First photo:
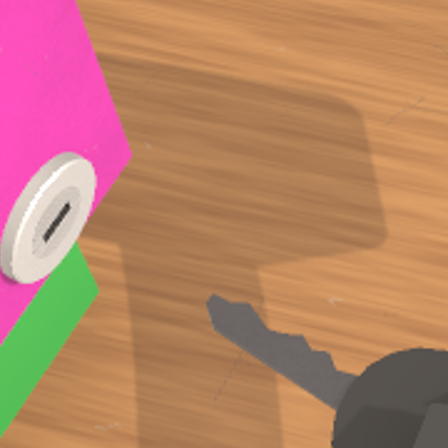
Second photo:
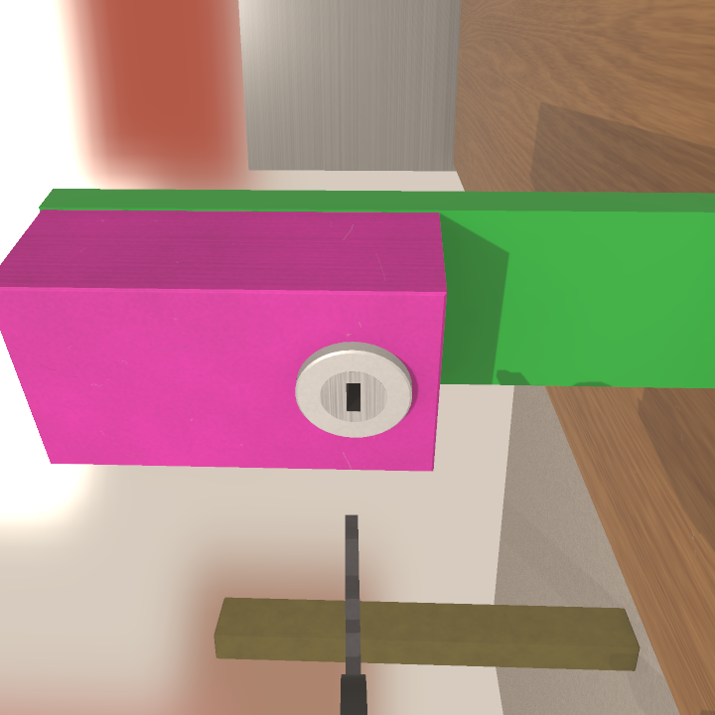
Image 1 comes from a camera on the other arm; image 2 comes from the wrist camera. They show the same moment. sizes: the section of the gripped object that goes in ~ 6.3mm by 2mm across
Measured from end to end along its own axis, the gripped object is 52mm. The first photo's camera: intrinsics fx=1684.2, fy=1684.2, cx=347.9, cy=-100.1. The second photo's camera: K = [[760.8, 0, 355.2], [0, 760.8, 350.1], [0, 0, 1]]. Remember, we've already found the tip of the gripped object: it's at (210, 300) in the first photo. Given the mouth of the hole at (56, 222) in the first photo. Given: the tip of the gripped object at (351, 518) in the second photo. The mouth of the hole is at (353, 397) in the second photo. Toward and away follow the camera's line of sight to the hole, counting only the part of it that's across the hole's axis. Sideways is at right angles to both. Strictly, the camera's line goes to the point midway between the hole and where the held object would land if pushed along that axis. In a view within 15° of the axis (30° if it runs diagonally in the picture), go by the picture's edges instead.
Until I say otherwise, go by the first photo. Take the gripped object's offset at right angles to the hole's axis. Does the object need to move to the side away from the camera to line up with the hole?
No
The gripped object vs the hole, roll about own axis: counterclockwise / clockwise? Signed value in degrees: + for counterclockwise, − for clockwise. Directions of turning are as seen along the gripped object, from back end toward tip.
-1
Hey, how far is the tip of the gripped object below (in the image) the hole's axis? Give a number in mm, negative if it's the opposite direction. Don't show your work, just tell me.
-0.3
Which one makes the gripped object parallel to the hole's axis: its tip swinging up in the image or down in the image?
Down
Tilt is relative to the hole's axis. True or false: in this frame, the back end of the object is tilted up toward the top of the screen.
False
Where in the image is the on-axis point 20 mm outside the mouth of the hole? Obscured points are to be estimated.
(163, 278)
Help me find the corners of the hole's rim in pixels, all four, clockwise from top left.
(67, 200), (70, 207), (45, 243), (42, 236)
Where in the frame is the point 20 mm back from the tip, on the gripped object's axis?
(319, 372)
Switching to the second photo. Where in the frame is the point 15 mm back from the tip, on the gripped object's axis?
(352, 610)
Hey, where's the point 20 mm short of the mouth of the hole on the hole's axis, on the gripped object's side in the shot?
(348, 480)
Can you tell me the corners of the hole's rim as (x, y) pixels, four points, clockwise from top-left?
(346, 382), (360, 383), (360, 411), (346, 411)
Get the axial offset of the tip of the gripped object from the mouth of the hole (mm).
28.0
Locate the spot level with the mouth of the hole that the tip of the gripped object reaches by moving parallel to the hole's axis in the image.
(358, 395)
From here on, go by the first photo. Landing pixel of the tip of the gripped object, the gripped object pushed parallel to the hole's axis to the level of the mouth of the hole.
(59, 221)
